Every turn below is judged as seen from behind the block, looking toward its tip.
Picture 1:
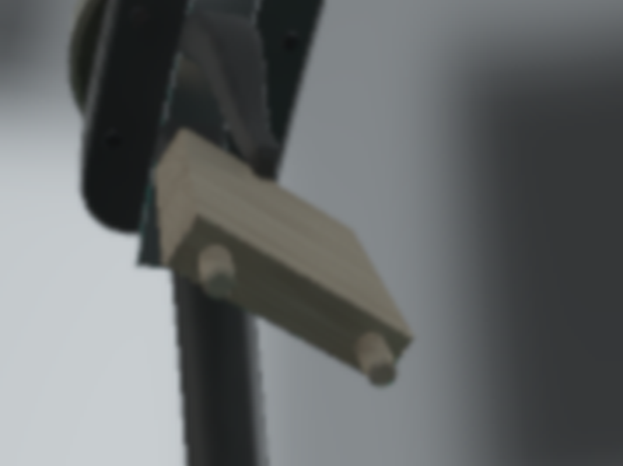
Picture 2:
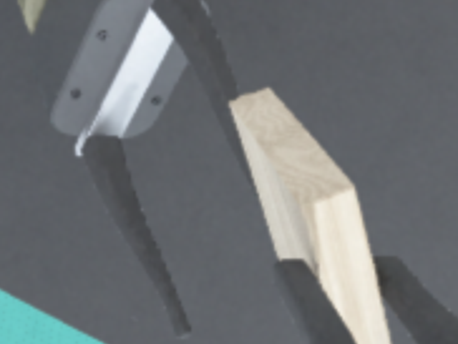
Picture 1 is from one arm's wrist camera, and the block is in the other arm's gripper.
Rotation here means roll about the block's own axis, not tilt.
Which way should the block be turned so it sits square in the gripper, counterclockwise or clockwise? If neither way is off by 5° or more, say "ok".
clockwise
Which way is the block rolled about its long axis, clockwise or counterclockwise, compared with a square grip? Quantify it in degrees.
counterclockwise, 22°
